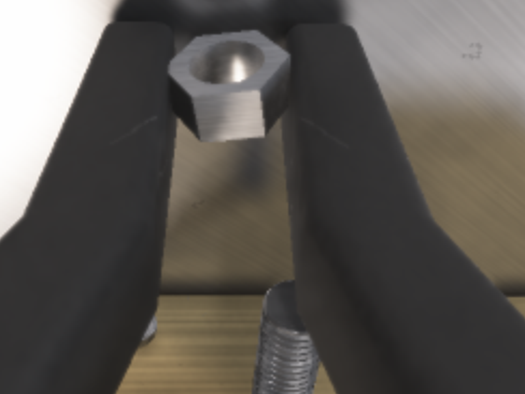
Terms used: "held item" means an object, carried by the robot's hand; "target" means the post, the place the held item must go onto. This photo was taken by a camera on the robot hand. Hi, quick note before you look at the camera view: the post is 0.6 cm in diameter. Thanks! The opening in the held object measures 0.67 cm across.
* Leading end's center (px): (233, 108)
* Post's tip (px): (296, 305)
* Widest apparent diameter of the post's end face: 67 px
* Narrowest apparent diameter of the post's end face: 54 px
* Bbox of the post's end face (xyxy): [263, 278, 330, 333]
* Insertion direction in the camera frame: [-0.05, 0.78, 0.62]
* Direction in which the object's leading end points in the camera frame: [0.13, 0.77, 0.63]
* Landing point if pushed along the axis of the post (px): (228, 195)
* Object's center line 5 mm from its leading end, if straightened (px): (236, 61)

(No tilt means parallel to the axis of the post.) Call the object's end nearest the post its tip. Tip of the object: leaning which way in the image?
Right

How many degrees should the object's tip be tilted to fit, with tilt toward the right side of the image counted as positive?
-10°

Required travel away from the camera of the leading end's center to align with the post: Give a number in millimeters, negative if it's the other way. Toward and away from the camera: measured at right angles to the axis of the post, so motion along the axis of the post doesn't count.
-12.7

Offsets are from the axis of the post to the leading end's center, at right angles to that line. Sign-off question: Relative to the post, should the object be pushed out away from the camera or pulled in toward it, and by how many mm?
In toward the camera, 12.7 mm

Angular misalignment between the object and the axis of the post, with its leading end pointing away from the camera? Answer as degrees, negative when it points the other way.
2
